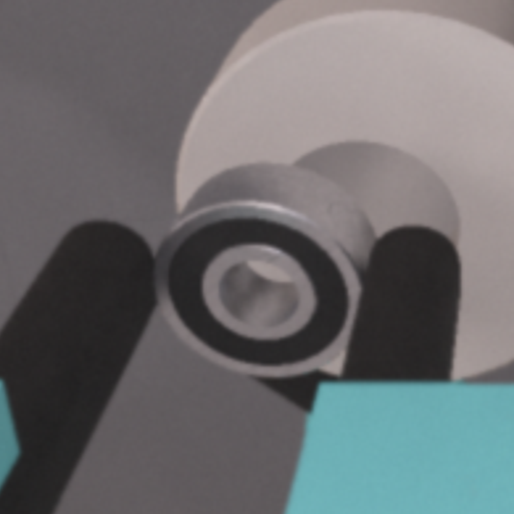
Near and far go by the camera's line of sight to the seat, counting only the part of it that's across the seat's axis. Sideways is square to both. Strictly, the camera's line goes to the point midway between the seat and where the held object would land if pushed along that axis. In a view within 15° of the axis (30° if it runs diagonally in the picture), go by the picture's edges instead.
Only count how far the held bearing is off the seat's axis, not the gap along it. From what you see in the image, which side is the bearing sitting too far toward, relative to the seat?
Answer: The left

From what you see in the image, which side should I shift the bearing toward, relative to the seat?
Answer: The right

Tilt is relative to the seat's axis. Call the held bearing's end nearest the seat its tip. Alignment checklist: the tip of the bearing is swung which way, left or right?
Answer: right

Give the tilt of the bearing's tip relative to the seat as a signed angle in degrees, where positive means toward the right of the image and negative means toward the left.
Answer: +3°

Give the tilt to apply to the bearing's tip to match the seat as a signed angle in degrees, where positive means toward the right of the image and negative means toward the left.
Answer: -3°
